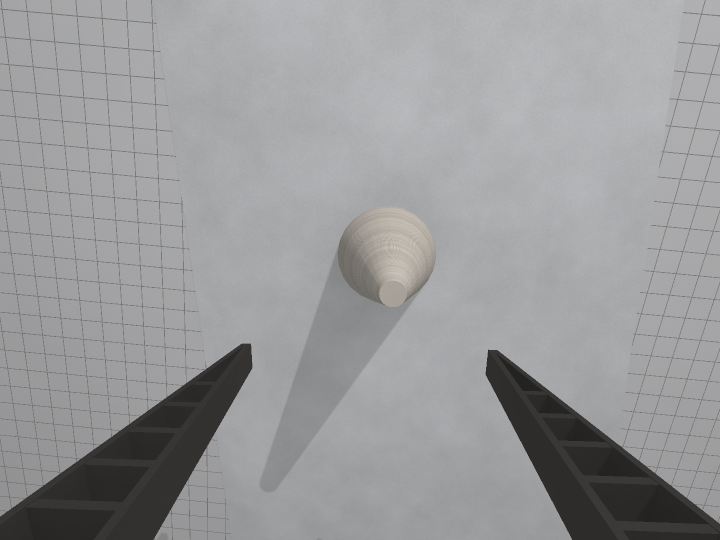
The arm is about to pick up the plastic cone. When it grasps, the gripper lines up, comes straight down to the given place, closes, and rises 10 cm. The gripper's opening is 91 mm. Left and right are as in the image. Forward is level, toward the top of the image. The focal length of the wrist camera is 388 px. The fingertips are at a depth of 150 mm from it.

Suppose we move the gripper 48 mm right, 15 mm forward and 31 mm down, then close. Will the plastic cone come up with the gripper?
No

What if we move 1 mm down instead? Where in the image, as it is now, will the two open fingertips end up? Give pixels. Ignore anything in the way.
[252, 354] and [485, 360]

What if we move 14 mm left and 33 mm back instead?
[223, 429] and [445, 436]

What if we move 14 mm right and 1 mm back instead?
[286, 359] and [521, 365]
